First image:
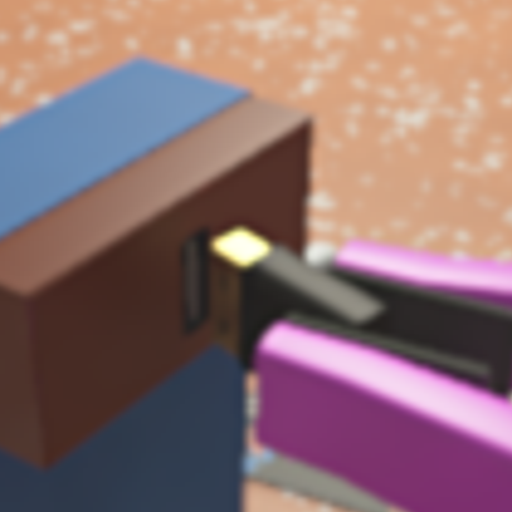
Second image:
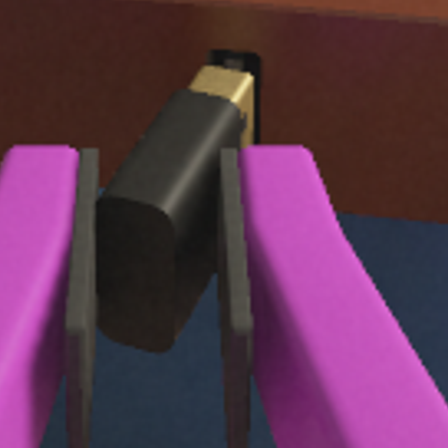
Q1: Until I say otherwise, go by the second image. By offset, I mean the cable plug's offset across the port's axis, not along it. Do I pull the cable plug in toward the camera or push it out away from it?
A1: Push it out away from the camera, 1.2 mm.
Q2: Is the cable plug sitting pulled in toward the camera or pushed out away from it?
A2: Pulled in toward the camera, 1.2 mm.
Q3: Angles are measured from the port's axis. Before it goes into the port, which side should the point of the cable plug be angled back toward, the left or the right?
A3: It should be angled back toward the left.
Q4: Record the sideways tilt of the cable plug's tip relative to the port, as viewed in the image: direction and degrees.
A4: Right, 12°
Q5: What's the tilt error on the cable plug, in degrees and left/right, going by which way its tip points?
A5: 12° right
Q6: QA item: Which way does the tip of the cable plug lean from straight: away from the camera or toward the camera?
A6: The tip leans 2° toward the camera.
